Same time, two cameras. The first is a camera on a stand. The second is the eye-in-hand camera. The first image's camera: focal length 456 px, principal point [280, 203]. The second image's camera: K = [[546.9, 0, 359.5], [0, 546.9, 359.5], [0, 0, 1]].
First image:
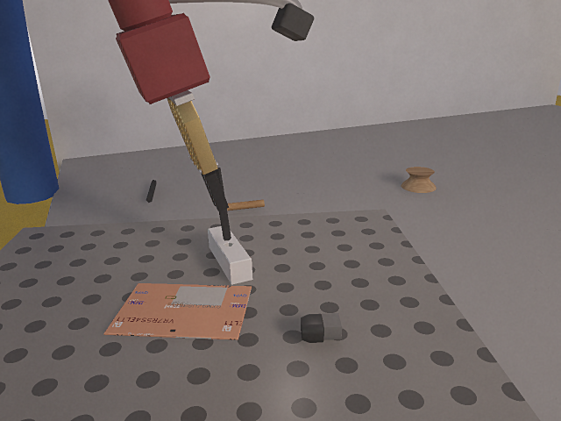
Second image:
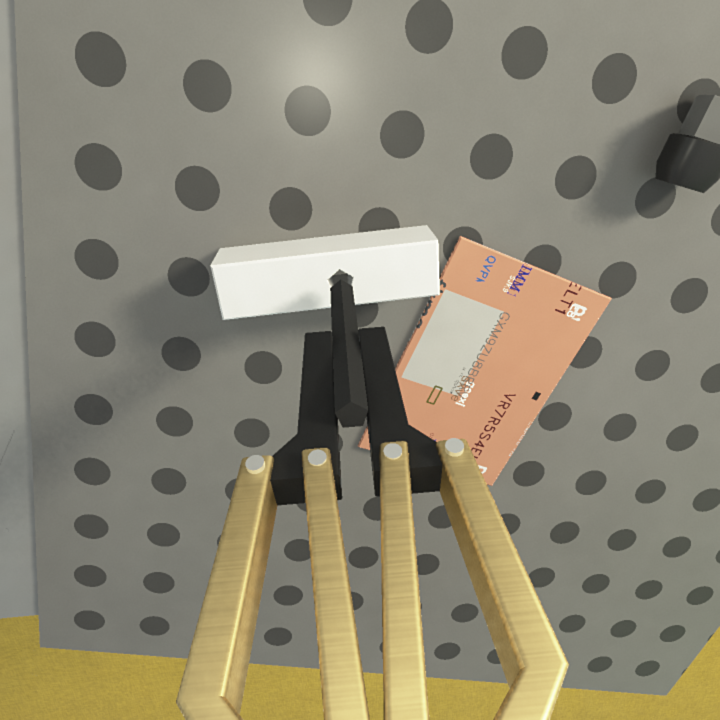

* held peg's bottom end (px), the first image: [227, 239]
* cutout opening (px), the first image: [228, 244]
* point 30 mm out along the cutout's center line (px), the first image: [226, 218]
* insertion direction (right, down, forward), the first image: [0.02, 0.92, 0.38]
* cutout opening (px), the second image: [340, 282]
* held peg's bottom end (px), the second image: [341, 290]
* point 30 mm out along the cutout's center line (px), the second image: [344, 311]
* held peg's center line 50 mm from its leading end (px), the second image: [347, 358]
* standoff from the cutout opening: 6.5 mm
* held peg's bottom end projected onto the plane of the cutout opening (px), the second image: [340, 284]
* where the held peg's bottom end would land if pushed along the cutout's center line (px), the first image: [227, 244]
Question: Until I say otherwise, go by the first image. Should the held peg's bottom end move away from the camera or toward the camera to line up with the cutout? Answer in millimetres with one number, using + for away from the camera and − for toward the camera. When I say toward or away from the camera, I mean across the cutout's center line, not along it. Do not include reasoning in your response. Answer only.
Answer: 0.1
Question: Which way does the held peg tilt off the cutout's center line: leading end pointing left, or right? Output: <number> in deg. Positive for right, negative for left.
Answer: 4.2
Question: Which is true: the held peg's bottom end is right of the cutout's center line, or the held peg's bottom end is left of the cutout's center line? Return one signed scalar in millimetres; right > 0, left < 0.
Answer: -0.7
